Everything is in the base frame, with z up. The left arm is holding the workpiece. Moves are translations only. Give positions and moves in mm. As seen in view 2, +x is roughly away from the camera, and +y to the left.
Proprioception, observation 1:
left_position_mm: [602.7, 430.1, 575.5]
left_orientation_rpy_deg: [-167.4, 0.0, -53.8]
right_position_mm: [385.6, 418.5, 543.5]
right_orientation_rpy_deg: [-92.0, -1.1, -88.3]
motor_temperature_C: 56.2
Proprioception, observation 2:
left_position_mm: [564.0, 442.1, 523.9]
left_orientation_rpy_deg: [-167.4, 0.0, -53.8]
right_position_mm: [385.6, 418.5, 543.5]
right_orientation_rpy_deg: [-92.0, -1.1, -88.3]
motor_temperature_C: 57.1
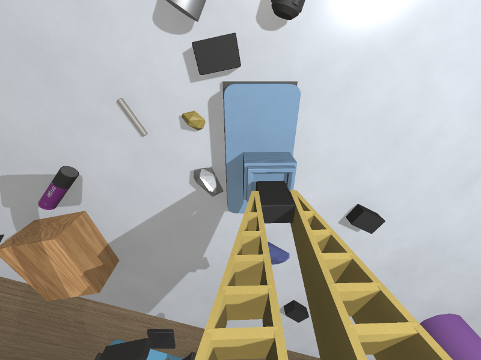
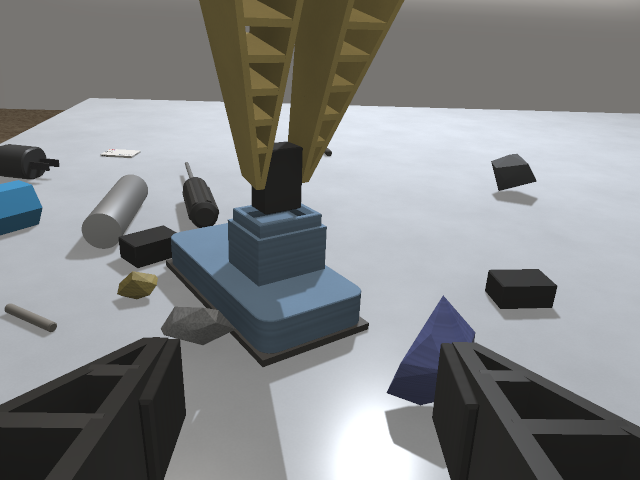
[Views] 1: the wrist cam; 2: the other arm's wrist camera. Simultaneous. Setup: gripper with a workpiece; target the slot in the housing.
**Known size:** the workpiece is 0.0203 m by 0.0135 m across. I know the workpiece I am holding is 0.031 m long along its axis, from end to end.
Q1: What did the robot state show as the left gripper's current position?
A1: [564.0, 442.1, 523.9]
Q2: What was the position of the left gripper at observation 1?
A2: [602.7, 430.1, 575.5]
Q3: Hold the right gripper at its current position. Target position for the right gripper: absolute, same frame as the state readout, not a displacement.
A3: [385.6, 418.5, 543.5]
